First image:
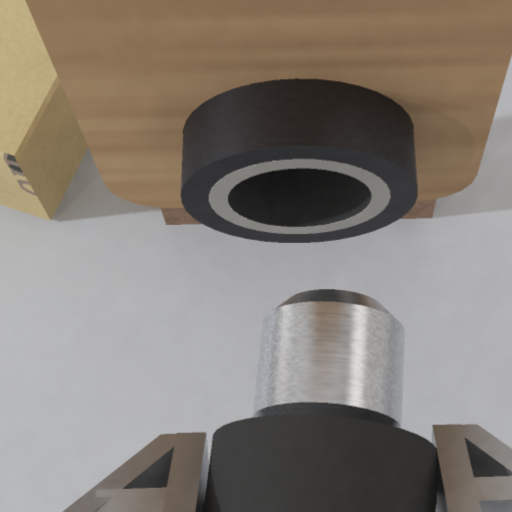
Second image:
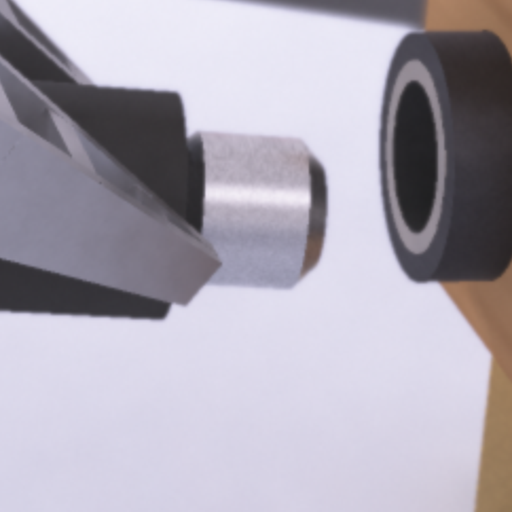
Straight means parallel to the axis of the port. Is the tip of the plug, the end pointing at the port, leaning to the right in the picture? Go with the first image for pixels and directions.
Yes

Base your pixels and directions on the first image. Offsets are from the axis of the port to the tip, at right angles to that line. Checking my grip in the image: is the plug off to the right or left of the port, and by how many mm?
Right, 3.3 mm

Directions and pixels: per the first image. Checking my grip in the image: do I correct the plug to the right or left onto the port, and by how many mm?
Left, 3.3 mm

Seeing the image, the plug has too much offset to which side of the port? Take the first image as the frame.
The right

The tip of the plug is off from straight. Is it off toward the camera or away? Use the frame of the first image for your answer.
away

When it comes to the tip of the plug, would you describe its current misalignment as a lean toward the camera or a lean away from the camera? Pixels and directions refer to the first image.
Away

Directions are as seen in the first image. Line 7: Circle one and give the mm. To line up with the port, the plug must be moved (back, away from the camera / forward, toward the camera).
Forward, toward the camera, 4.4 mm

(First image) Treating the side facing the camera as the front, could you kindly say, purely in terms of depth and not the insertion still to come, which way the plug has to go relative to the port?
Toward the front

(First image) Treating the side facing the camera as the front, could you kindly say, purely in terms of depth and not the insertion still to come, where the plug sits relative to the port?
Behind it
